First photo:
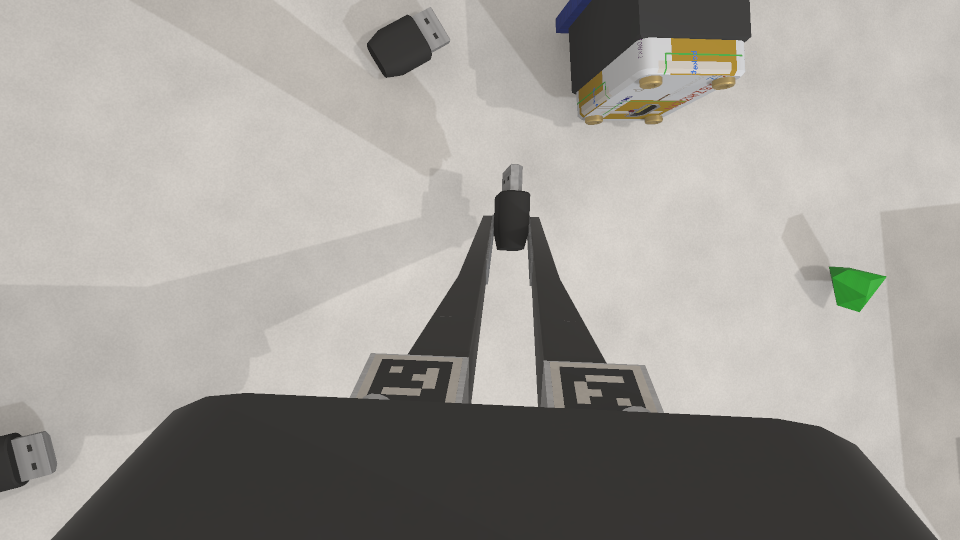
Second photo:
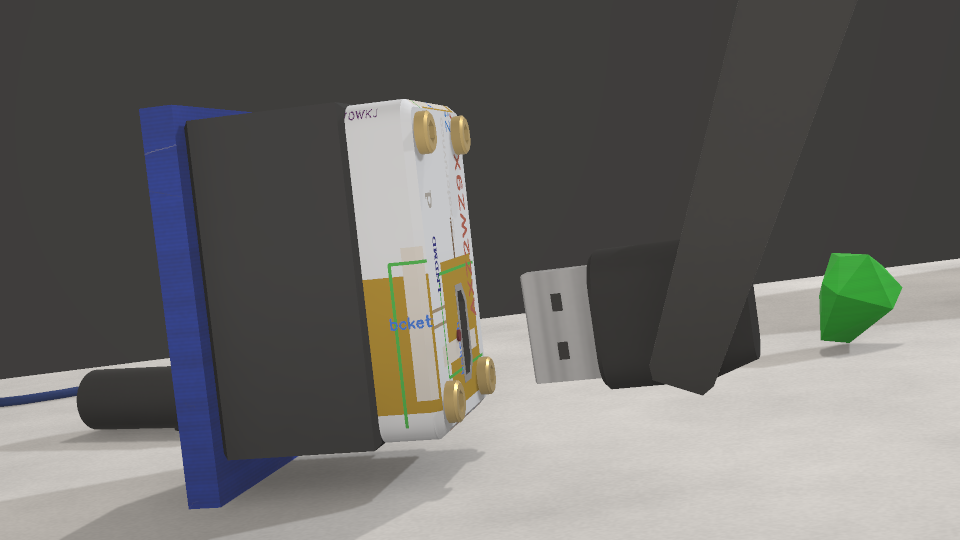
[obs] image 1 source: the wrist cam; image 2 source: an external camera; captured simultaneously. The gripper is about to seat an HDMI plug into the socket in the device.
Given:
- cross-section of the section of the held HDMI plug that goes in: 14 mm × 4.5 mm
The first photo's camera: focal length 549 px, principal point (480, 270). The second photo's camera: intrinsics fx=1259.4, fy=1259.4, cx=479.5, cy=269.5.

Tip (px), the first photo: (513, 168)
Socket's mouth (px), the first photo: (644, 110)
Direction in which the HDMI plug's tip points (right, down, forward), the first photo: [0.04, -1.00, 0.04]
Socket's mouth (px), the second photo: (464, 331)
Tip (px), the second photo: (532, 326)
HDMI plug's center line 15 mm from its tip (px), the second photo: (647, 314)
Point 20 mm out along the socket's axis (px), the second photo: (578, 321)
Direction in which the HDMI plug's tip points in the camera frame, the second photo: [-0.94, 0.12, 0.31]
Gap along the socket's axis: 21.6 mm
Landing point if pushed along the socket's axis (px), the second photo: (370, 340)
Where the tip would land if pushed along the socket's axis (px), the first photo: (509, 105)
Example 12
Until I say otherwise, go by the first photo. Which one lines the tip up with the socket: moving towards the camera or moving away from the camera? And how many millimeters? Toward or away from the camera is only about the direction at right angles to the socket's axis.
26.0 mm away
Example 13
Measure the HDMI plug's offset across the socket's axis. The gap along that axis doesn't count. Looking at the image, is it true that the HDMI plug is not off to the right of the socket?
Yes
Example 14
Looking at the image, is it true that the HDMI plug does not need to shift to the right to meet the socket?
No
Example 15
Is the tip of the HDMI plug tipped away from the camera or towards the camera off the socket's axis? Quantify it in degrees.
4° away
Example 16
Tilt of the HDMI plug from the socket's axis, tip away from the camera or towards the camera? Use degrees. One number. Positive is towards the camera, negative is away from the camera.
-4
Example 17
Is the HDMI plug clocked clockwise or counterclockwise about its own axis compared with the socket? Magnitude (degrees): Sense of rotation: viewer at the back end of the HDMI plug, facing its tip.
2° counterclockwise
